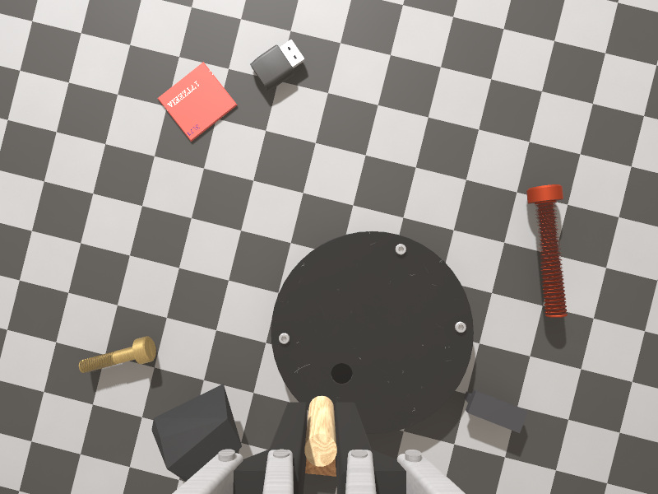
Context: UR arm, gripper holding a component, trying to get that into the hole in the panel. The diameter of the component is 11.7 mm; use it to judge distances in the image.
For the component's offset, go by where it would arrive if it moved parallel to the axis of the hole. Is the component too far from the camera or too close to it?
Too far from the camera, by 3.6 mm.
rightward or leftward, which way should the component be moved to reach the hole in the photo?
rightward
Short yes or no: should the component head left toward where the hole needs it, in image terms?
No
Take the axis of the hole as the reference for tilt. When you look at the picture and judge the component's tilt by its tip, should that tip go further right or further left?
The tip should go further right.
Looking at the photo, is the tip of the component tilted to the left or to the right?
To the left.
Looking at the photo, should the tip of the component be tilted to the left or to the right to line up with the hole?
To the right.
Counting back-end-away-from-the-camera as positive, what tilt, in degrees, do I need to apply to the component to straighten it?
2 degrees
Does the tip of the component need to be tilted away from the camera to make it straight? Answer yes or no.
no
